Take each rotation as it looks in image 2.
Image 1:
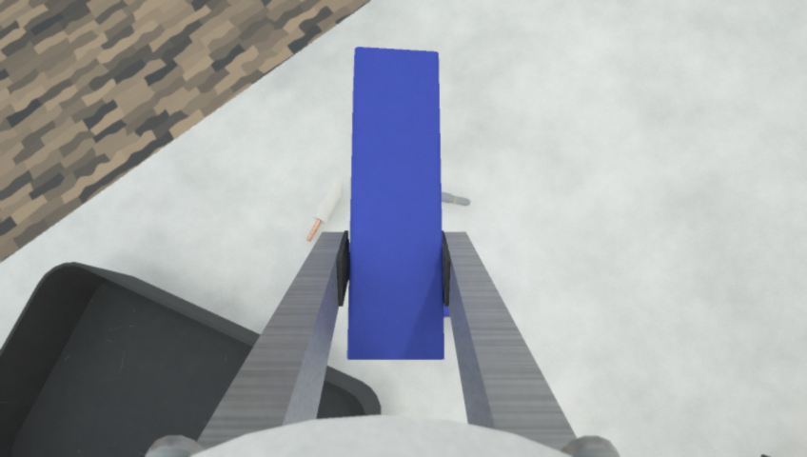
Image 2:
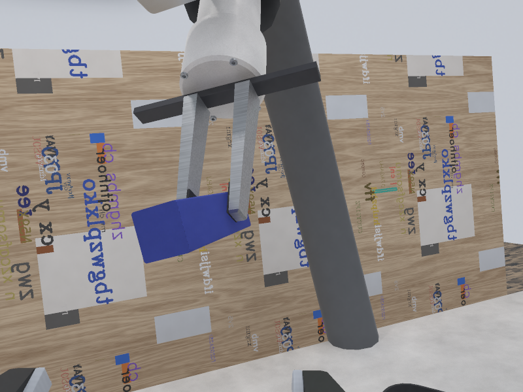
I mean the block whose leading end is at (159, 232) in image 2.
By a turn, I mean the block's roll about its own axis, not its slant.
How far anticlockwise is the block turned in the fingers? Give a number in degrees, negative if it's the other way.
+6.1
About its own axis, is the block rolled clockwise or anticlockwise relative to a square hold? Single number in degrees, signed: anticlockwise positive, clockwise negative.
+6.1
